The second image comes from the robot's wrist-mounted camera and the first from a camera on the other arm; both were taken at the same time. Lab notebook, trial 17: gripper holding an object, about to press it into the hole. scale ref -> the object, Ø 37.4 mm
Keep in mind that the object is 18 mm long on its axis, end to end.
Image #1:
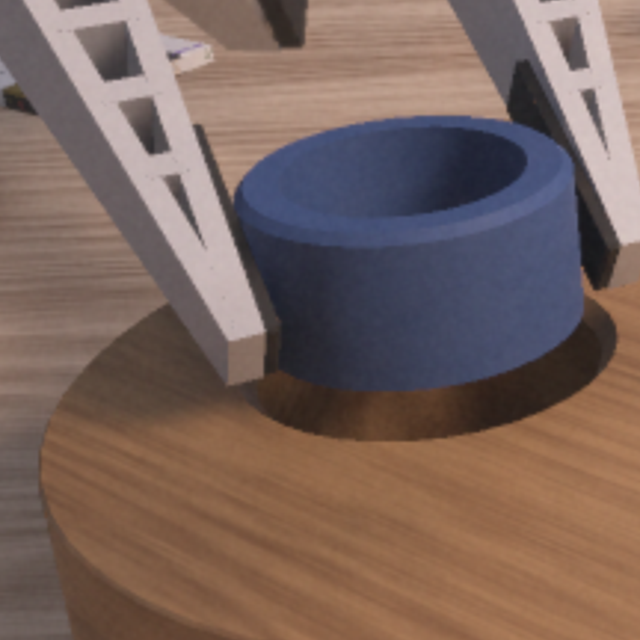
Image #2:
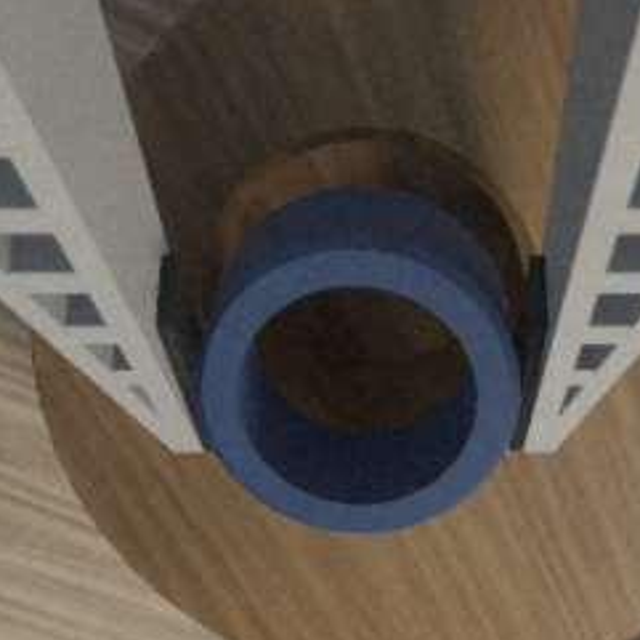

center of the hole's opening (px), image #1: (429, 348)
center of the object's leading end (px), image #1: (421, 314)
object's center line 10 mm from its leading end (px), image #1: (411, 235)
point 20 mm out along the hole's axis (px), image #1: (410, 189)
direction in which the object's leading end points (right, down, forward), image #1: [0.04, 0.90, 0.44]
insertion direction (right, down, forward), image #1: [0.04, 0.90, 0.44]
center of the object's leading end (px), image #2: (363, 337)
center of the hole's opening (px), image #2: (371, 307)
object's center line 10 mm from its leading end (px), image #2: (360, 372)
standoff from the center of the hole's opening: 5.3 mm
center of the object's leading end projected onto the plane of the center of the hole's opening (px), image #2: (364, 319)
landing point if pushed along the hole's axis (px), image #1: (426, 356)
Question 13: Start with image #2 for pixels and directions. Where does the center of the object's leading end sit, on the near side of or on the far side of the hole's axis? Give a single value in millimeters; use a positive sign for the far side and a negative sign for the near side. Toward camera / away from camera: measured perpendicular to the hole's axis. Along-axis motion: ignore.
1.8
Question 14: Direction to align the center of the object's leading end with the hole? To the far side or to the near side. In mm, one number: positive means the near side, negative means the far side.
1.8
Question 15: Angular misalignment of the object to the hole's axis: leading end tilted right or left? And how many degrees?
0°
